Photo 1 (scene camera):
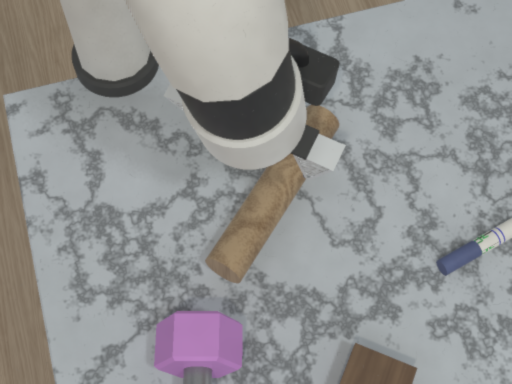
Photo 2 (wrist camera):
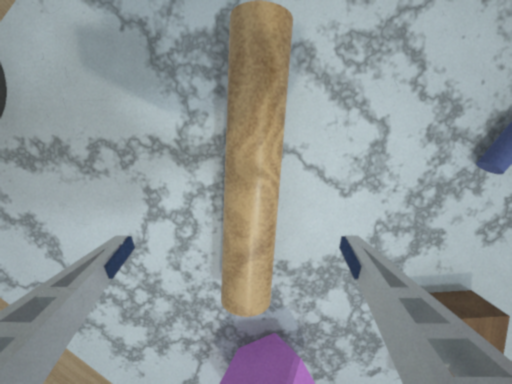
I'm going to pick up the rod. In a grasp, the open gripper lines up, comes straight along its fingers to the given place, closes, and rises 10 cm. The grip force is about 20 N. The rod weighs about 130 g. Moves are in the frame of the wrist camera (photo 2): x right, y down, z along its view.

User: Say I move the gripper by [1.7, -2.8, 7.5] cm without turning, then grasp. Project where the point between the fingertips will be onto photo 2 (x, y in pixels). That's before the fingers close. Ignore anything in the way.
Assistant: [270, 176]

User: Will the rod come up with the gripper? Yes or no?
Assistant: Yes
